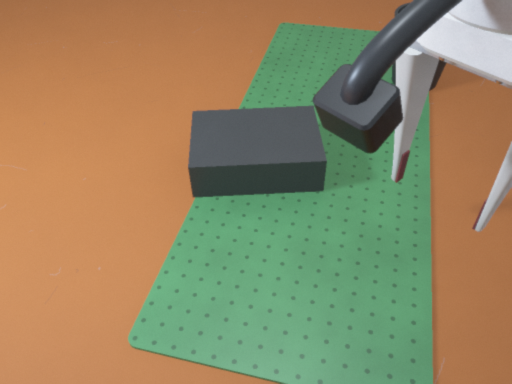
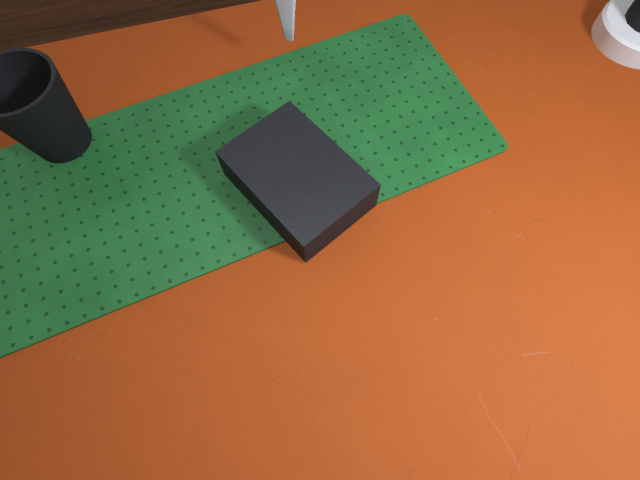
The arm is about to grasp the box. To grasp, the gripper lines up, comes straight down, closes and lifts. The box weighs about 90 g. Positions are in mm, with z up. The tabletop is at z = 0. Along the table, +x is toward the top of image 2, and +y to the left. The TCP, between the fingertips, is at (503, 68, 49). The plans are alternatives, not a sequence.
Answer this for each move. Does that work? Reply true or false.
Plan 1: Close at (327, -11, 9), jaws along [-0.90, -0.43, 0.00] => false
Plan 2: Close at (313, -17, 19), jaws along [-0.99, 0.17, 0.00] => false
